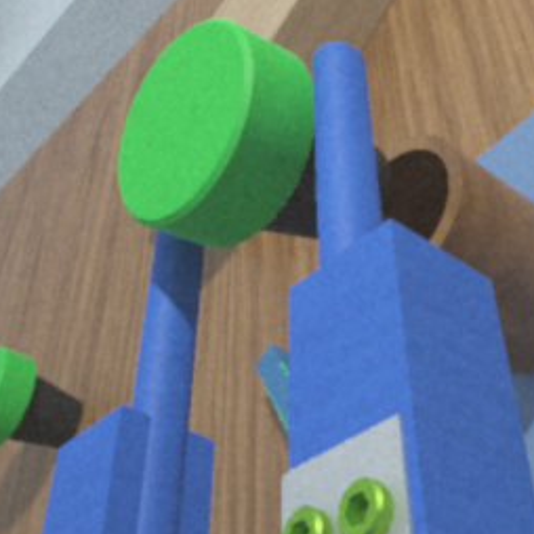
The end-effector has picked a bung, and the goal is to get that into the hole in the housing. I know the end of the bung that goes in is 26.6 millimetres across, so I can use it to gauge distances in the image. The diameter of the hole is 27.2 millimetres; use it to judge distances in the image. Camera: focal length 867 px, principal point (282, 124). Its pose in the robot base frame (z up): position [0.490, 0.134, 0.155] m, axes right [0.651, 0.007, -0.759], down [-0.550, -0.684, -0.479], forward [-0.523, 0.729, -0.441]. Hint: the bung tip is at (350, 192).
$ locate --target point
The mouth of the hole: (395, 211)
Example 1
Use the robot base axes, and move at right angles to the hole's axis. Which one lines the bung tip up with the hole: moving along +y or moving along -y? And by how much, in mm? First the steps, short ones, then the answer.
Move down in the image ≈ -1.3 mm, along [-0.80, -0.60, 0.00]
Move farther from the camera ≈ -7.2 mm, along [-0.60, 0.80, 0.00]
y: -1.3 × -0.6 + -7.2 × 0.8 = -5.0 mm
Answer: -y, 5.0 mm
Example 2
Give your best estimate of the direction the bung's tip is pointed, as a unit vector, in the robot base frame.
[-0.01, 0.19, -0.98]
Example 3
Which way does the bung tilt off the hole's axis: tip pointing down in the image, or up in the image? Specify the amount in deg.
up, 6°
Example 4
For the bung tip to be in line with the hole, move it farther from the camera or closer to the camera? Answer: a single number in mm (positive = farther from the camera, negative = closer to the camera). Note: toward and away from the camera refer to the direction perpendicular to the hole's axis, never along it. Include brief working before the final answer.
Tip at (350, 192), hole at (395, 211)
Gap along the axis ≈ 6.3 mm
Pushed straight in, it lands at (373, 206)
Its miss has a component of 21.2 px farther from the camera
Scale that way ≈ 2.96 px/mm
Offset = 21.2 / 2.96 = 7.2 mm
Answer: -7.2
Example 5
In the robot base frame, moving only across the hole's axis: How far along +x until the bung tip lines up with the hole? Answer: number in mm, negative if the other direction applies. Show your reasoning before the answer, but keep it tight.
Move down in the image ≈ -1.3 mm, along [-0.80, -0.60, 0.00]
Move farther from the camera ≈ -7.2 mm, along [-0.60, 0.80, 0.00]
x: -1.3 × -0.8 + -7.2 × -0.6 = 5.4 mm
Answer: 5.4
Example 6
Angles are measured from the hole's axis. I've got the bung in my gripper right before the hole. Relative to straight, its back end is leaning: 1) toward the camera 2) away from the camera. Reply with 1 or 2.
1
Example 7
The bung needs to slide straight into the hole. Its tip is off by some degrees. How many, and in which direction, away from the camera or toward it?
9 degrees, away from the camera.
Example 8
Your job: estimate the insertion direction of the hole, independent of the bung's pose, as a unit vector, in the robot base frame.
[0.00, 0.00, -1.00]
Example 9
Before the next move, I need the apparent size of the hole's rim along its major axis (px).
142 px
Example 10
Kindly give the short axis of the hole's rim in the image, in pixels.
83 px
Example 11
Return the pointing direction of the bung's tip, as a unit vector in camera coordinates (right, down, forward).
[0.74, 0.34, 0.58]
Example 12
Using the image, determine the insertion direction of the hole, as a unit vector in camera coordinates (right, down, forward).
[0.76, 0.48, 0.44]
